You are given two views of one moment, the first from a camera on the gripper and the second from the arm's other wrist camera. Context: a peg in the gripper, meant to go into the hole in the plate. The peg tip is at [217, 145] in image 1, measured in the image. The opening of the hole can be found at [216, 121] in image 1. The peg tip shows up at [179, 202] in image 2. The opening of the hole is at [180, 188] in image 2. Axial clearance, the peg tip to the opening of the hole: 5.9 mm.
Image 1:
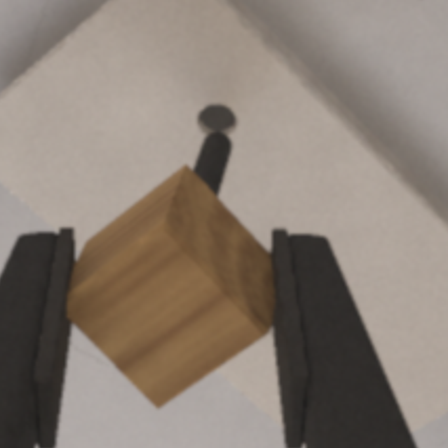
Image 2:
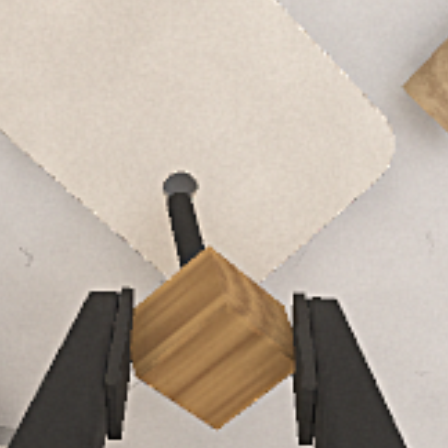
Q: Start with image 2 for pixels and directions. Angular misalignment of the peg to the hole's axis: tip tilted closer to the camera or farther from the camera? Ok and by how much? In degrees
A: Closer, 8°
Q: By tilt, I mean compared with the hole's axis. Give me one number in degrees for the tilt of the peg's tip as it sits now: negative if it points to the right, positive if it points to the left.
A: +2°
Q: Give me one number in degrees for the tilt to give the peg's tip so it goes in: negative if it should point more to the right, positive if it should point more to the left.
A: -2°
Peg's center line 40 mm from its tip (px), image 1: [162, 313]
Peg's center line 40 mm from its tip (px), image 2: [219, 366]
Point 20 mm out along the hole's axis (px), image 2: [190, 241]
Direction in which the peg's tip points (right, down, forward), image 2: [-0.21, -0.49, 0.85]
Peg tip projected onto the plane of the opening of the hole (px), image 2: [176, 187]
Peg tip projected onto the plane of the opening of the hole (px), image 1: [221, 122]
